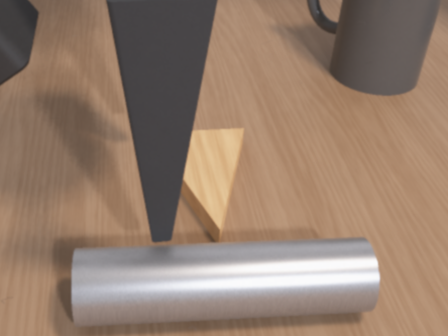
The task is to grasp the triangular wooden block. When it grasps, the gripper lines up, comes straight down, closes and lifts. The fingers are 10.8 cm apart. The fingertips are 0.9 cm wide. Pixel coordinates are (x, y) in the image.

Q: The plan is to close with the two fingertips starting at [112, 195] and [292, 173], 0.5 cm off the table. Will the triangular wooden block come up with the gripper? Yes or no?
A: Yes
